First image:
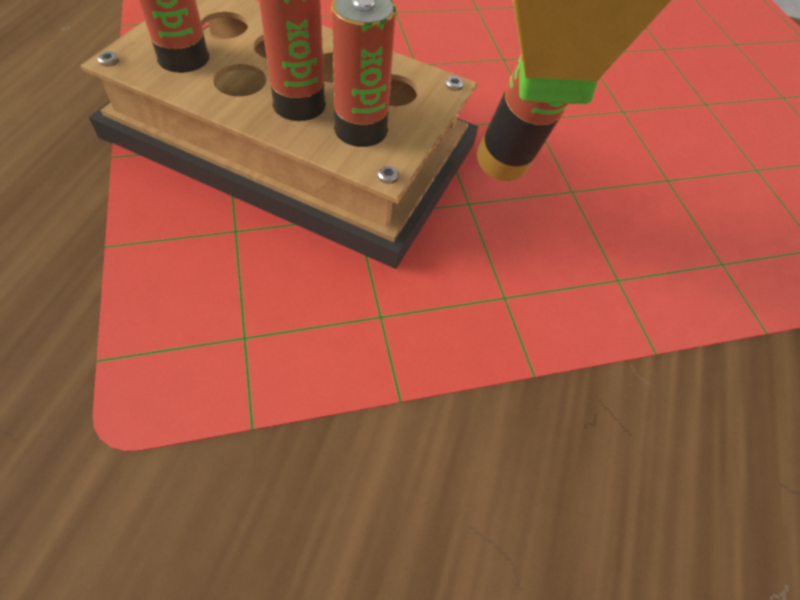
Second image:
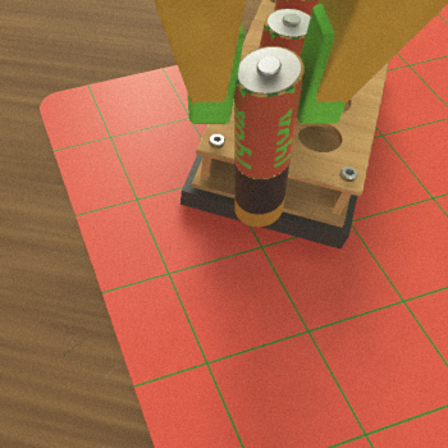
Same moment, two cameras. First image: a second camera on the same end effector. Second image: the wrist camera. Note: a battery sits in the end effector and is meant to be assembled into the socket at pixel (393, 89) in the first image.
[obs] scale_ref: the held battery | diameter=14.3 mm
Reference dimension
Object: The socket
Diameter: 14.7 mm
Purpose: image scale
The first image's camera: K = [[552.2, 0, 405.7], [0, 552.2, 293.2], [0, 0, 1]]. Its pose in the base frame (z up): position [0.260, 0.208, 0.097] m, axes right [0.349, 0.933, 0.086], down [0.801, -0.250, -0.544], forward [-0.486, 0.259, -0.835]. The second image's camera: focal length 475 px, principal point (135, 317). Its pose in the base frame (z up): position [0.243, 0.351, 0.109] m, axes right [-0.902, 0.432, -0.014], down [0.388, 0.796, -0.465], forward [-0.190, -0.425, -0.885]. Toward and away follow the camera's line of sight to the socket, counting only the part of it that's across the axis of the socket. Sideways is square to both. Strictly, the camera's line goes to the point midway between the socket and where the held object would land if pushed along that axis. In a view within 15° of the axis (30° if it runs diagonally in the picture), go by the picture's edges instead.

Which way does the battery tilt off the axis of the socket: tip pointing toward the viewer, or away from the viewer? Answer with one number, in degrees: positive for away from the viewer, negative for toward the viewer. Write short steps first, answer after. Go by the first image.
Tip at (502, 159)
20 mm back along its center line: (530, 108)
If it were straight, that would be at (522, 95)
The difference has a component of 9.3 px toward the viewer
At about 2.68 px/mm, that's 9.3 / 2.68 = 3.5 mm
Its tail end leans asin(3.5 / 20) = 10° that way, so its tip points away from the viewer
=> 10
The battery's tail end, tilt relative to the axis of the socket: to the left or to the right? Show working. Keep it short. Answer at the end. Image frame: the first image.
Tip at (502, 159)
20 mm back along its center line: (530, 108)
If it were straight, that would be at (522, 95)
The difference has a component of 9.1 px to the right
At about 4.27 px/mm, that's 9.1 / 4.27 = 2.1 mm
Its tail end leans asin(2.1 / 20) = 6° that way, so its tip points to the left
=> Right
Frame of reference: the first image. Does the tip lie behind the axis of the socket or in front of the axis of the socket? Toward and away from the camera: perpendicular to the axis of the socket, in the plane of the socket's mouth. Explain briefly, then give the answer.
The first image: tip at (502, 159), socket at (393, 89)
The second image: tip at (258, 207), socket at (320, 136)
Let g be the gap along the axis, d the offset away from the first image's camera, and s the offset to the right in the first image
s ≈ 33.5 mm
In the first image it looks -14.7 mm out along the axis: 0.8 g + 0.59 d - 0.07 s = -14.7
In the second image it looks -8.9 mm across the axis (right is positive): 0.93 d + 0.36 s = -8.9
Solving: g = 1.2 mm, d = -22.5 mm
=> In front
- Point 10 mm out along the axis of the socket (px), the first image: (395, 59)
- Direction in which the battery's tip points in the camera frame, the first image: [-0.16, 0.37, 0.91]
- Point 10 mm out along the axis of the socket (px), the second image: (330, 111)
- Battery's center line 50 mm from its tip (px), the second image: (268, 69)
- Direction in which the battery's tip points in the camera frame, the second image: [0.19, 0.37, 0.91]
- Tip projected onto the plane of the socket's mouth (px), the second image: (257, 210)
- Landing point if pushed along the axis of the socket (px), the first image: (501, 163)
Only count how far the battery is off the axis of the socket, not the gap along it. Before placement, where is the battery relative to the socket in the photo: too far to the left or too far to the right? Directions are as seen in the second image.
It's too far to the left.
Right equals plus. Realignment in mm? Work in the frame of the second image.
10.3 mm
